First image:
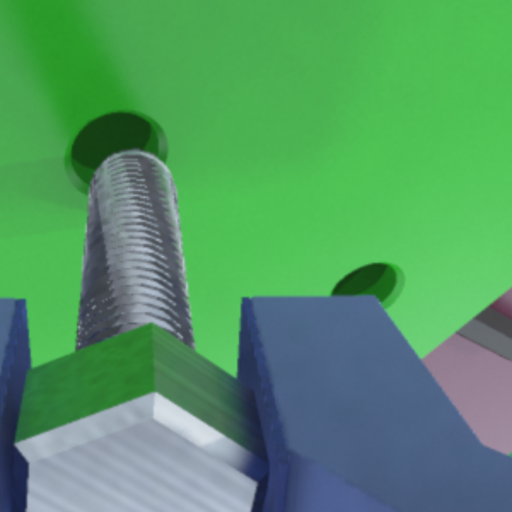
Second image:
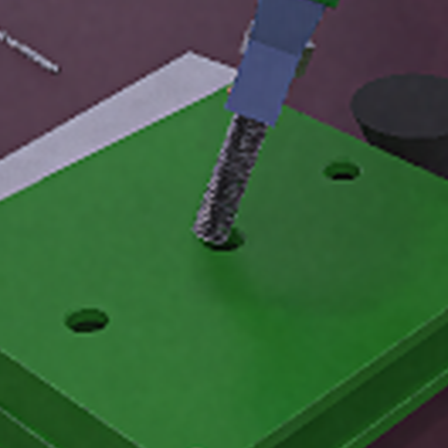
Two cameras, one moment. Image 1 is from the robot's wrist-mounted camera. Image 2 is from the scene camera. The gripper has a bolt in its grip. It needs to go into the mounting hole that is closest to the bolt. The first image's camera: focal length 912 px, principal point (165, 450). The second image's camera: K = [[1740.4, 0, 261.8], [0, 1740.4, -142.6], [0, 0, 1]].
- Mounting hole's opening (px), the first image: (116, 156)
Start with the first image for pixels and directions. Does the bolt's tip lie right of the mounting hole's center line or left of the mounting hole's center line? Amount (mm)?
0.4 mm right
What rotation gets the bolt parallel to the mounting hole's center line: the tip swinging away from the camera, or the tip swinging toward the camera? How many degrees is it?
22° toward
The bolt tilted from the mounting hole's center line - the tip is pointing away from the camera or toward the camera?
Away
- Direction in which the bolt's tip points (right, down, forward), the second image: [-0.33, 0.93, 0.17]
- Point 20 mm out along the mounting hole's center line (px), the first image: (160, 279)
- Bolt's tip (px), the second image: (209, 235)
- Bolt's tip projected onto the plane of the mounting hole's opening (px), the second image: (209, 241)
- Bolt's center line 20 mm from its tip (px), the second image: (233, 167)
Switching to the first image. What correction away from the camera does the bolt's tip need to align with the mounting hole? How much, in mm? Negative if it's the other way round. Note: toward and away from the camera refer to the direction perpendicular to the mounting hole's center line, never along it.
-3.8
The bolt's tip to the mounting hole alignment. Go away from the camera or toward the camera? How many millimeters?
3.8 mm toward
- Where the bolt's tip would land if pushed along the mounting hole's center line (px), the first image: (129, 180)
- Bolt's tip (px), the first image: (133, 191)
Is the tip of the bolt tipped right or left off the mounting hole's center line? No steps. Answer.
Right
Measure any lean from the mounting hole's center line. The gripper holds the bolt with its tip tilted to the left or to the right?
The tip is tilted to the right.
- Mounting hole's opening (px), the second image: (223, 238)
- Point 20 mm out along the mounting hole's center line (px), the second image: (220, 173)
